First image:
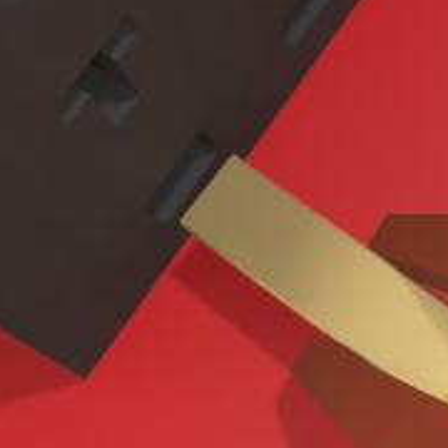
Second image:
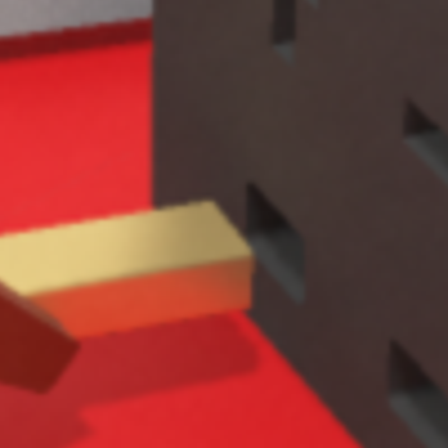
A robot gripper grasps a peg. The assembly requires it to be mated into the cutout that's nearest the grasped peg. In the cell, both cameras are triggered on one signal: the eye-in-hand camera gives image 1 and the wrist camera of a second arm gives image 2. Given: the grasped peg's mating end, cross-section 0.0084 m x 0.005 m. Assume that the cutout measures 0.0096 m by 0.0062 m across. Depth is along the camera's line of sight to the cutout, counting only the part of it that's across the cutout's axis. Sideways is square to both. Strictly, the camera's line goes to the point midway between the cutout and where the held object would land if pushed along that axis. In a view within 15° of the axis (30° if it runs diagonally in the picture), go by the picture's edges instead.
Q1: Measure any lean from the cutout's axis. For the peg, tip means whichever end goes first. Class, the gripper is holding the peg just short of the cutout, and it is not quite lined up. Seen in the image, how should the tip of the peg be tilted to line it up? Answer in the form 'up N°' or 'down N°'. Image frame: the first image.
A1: down 4°

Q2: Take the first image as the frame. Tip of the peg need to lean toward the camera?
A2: Yes

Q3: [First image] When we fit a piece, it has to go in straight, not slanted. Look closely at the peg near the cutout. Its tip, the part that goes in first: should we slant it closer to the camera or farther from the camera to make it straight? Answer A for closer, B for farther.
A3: A
